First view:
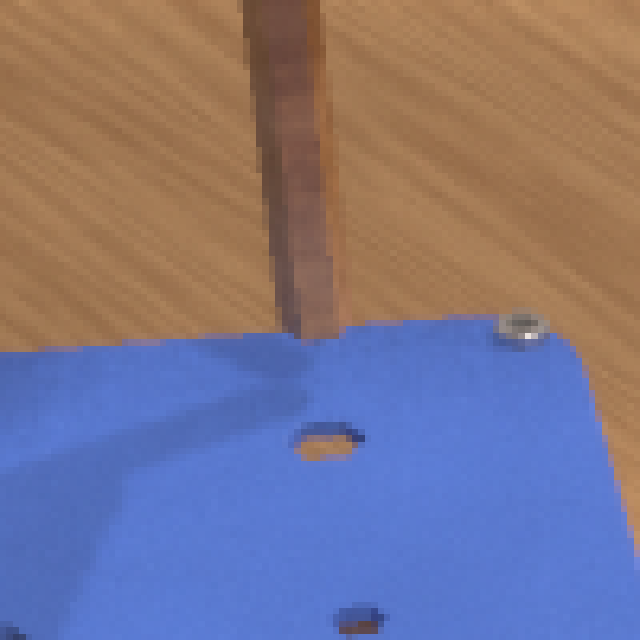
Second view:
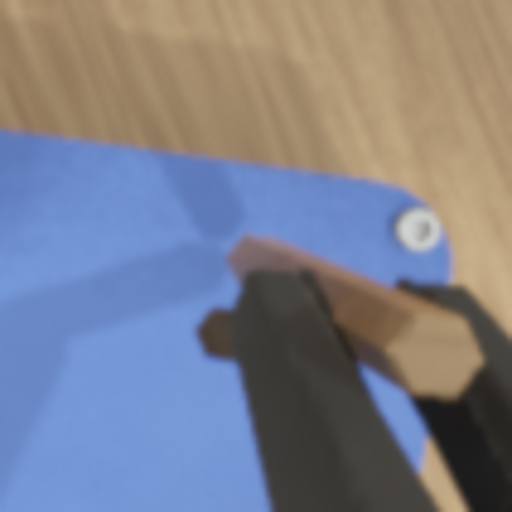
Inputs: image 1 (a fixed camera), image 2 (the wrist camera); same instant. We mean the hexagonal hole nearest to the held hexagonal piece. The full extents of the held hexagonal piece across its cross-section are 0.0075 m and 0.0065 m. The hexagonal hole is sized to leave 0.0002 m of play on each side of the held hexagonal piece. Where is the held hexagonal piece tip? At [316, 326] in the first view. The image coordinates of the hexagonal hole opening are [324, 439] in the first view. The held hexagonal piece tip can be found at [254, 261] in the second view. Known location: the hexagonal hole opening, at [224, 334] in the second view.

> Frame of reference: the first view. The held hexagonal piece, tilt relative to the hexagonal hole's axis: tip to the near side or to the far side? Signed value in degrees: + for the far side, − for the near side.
1.8
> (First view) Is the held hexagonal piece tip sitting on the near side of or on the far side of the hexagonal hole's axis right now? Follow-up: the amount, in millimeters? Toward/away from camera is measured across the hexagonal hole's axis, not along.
10.5 mm to the far side
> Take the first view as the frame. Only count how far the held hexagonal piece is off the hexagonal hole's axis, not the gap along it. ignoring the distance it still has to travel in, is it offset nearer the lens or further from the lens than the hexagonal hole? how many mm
further from the lens, 10.5 mm
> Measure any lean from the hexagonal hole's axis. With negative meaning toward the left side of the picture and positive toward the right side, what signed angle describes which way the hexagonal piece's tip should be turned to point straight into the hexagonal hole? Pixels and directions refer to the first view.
-1.6°
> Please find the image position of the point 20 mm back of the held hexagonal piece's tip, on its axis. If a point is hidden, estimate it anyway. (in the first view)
[296, 148]
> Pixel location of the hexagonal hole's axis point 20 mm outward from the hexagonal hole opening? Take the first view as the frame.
[310, 259]
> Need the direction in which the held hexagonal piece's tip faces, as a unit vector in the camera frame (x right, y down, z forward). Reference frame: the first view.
[-0.01, 0.75, 0.66]
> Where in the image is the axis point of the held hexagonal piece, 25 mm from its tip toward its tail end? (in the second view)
[305, 287]
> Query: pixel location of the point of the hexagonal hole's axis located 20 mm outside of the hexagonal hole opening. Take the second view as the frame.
[264, 359]
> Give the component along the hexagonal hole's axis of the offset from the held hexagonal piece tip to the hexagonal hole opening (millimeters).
6.8
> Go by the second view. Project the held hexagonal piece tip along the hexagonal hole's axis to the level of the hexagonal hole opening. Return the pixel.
[241, 256]
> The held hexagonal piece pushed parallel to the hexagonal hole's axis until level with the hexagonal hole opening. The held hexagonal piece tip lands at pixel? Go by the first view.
[321, 386]
